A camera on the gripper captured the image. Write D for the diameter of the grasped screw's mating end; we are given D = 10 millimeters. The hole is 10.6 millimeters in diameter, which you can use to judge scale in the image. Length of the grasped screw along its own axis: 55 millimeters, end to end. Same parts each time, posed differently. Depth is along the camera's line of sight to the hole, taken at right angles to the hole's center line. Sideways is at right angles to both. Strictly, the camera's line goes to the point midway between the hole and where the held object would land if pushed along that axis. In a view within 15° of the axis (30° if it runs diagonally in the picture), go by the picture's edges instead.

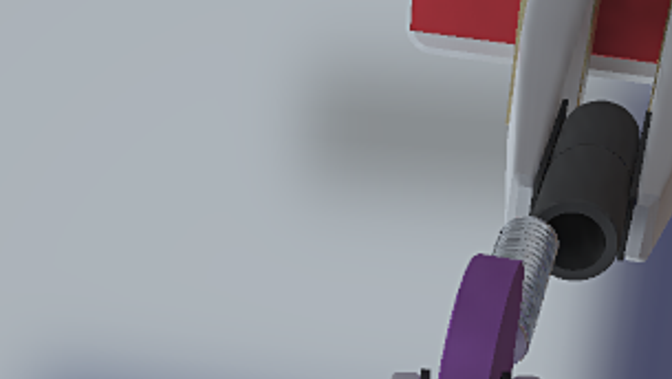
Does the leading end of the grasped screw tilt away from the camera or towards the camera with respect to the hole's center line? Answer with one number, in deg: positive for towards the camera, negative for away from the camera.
2
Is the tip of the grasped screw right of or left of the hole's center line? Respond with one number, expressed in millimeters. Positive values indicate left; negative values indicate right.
6.8
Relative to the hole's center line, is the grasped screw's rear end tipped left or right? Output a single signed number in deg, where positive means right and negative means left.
0
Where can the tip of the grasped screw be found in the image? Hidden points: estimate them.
(528, 241)
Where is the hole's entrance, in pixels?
(572, 241)
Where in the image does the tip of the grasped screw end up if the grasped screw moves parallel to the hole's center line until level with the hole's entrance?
(530, 235)
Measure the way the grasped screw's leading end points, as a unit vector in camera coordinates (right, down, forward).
[0.29, -0.61, 0.74]
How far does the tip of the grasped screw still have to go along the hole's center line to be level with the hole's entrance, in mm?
2.2 mm

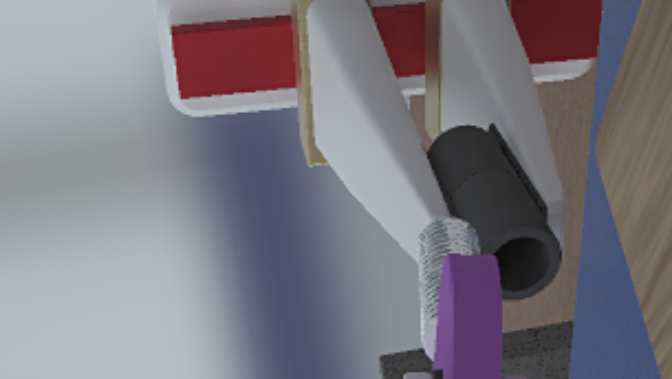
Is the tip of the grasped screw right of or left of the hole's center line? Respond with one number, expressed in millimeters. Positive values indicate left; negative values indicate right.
8.8
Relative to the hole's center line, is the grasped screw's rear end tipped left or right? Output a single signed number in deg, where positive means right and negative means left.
-10
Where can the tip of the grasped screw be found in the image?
(447, 242)
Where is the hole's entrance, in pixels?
(519, 264)
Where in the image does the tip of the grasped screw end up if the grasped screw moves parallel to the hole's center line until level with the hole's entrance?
(445, 237)
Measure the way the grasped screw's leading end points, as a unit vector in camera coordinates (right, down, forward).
[0.02, -0.62, 0.79]
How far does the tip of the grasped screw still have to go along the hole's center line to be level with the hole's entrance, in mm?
1.5 mm
